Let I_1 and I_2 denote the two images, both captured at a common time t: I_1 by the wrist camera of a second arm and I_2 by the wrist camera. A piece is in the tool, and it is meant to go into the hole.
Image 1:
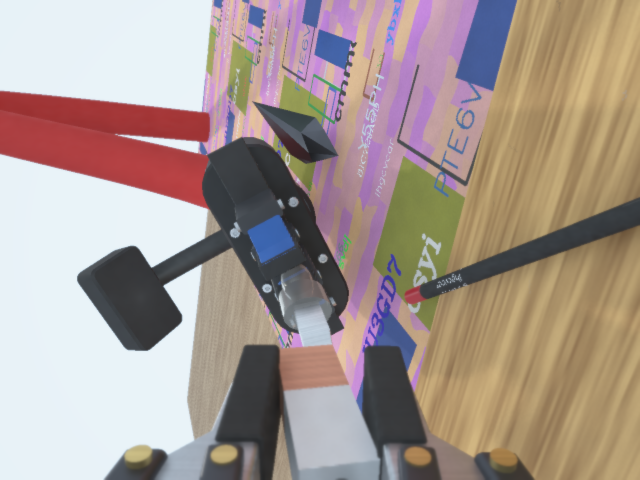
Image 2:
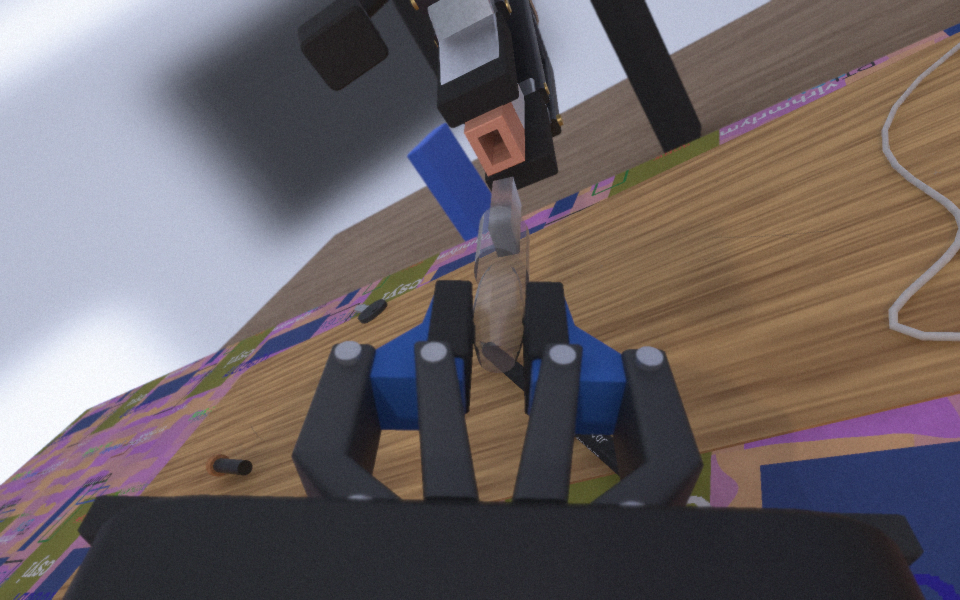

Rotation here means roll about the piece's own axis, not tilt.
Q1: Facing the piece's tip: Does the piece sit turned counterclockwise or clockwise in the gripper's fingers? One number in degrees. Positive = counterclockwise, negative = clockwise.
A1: -16
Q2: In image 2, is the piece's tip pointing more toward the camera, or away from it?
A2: away
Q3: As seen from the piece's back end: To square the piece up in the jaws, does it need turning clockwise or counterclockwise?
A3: clockwise
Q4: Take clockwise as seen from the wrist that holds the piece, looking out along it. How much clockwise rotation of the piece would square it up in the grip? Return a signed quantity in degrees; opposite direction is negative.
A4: 16
